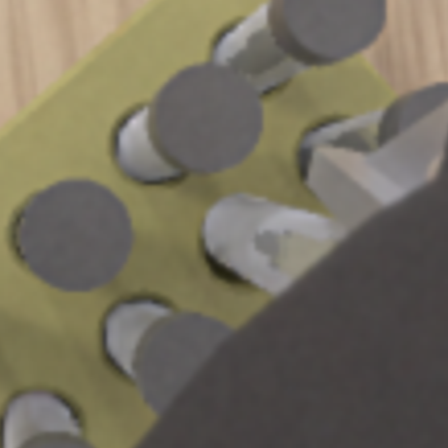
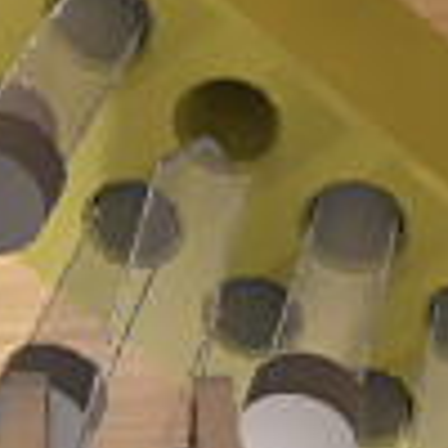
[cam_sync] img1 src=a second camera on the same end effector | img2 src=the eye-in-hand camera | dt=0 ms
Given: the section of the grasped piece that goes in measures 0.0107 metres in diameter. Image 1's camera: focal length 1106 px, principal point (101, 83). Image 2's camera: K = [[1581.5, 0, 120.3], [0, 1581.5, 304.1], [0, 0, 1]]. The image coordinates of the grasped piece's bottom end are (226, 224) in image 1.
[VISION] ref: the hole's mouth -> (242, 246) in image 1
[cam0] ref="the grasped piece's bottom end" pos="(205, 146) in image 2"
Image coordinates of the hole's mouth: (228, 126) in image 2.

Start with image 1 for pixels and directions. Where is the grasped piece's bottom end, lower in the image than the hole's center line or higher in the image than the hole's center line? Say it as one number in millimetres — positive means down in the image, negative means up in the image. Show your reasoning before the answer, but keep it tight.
Tip at (226, 224), hole at (242, 246)
Gap along the axis ≈ 0.3 mm
Pushed straight in, it lands at (225, 224)
Its miss has a component of 22.2 px up in the image
Scale that way ≈ 6.56 px/mm
Offset = 22.2 / 6.56 = 3.4 mm
Final answer: -3.4
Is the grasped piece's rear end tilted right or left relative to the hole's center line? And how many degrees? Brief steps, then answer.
Tip at (226, 224)
30 mm back along its center line: (275, 246)
If it were straight, that would be at (277, 222)
The difference has a component of 2.3 px left
At about 7.71 px/mm, that's 2.3 / 7.71 = 0.3 mm
Its rear end leans asin(0.3 / 30) = 1° that way, so its tip points right
Final answer: Left, 1 deg
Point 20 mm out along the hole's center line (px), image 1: (276, 248)
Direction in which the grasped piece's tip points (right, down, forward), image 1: [-0.09, 0.03, 0.99]
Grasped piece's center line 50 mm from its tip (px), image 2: (146, 392)
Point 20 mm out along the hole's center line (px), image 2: (192, 210)
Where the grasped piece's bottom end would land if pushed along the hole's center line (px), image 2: (206, 145)
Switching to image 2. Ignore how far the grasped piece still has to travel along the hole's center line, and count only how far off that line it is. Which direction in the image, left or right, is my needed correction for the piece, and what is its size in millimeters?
Right, 1.6 mm
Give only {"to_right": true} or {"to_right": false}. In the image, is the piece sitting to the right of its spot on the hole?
{"to_right": false}
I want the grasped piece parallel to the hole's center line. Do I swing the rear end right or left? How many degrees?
Left, 5 deg
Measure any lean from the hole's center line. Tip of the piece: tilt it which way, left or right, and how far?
5° to the right
